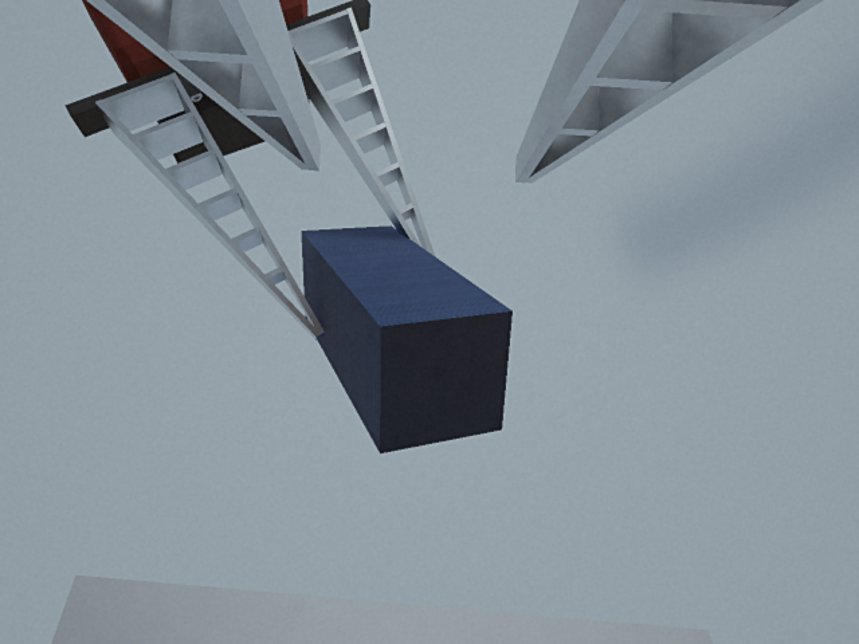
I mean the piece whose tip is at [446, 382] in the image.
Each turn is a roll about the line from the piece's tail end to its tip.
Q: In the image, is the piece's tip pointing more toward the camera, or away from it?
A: toward
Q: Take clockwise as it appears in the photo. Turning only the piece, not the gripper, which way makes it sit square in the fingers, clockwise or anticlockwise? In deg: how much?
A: 21° anticlockwise
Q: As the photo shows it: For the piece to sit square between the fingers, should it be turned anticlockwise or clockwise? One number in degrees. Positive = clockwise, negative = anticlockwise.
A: -21
